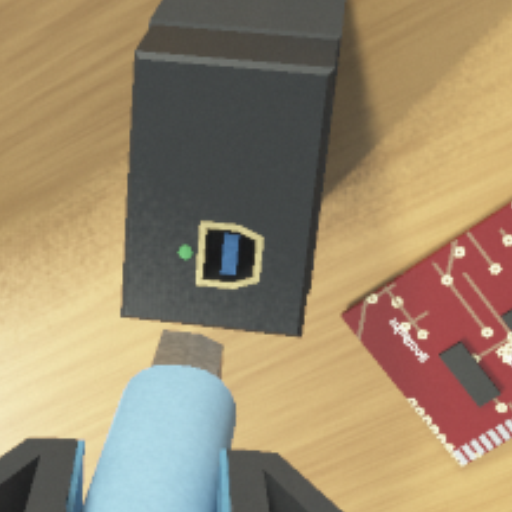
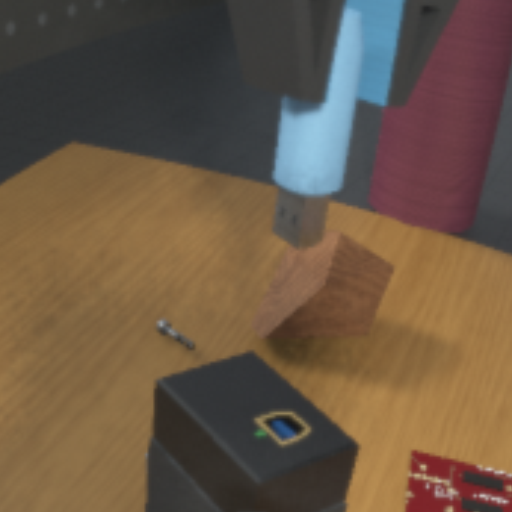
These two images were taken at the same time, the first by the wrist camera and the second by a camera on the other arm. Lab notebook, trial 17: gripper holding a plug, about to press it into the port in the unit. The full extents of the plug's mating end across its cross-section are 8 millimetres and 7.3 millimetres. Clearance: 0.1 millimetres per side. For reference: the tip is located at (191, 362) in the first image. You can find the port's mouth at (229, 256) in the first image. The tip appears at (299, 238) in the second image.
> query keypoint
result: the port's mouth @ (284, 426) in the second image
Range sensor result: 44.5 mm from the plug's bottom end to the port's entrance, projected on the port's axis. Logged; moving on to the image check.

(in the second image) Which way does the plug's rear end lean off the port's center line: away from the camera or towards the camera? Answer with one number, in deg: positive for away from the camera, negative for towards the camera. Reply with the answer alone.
0
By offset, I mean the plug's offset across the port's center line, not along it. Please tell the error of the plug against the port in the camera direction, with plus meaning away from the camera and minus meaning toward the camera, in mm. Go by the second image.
+2.6 mm
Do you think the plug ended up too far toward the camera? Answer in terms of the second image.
No
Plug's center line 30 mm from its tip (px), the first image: (155, 495)
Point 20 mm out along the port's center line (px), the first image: (215, 311)
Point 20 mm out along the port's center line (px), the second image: (297, 351)
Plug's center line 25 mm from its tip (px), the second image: (316, 120)
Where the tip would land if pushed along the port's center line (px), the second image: (271, 416)
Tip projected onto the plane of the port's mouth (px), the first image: (227, 229)
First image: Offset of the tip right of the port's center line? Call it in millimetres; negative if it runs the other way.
-1.3
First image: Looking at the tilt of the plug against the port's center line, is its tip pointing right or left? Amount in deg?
0°
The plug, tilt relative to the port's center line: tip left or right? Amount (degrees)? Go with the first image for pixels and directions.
0°
